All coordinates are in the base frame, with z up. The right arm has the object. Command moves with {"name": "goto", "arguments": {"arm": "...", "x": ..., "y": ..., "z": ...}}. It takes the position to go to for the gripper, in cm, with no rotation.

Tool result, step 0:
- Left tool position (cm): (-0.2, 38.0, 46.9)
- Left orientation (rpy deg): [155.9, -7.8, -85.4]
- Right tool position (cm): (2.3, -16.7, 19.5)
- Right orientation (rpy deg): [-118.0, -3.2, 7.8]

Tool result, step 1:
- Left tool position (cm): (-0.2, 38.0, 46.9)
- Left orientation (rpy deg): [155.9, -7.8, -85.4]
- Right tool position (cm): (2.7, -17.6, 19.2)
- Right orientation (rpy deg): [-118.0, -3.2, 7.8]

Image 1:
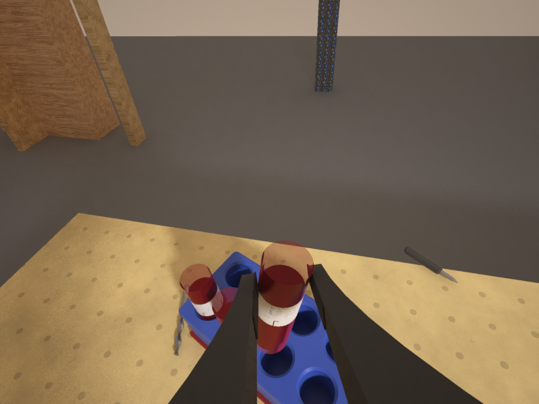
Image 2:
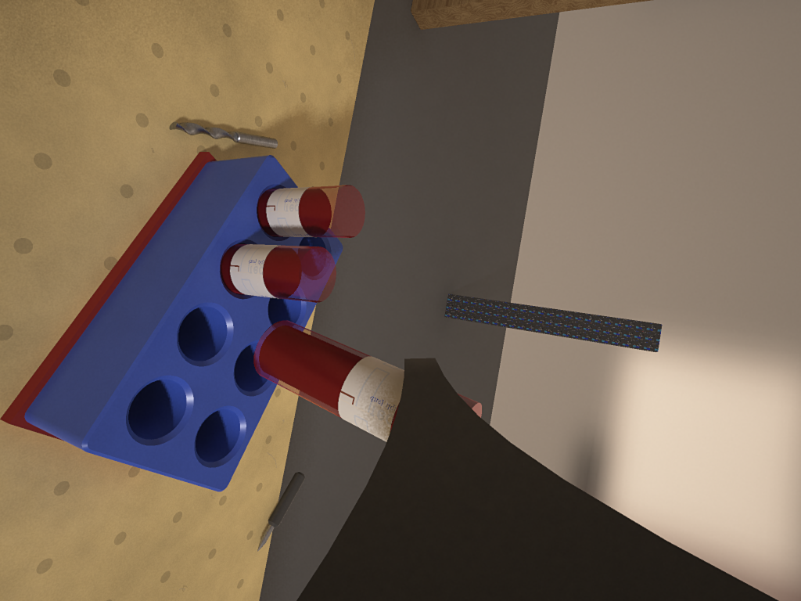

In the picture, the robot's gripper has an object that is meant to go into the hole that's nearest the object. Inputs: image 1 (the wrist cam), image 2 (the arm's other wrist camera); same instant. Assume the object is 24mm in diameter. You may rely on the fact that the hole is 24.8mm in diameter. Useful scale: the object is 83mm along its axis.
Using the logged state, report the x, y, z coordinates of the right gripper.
(2.7, -17.6, 19.2)
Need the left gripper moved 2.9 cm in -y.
{"name": "goto", "arguments": {"arm": "left", "x": -0.2, "y": 35.1, "z": 46.9}}
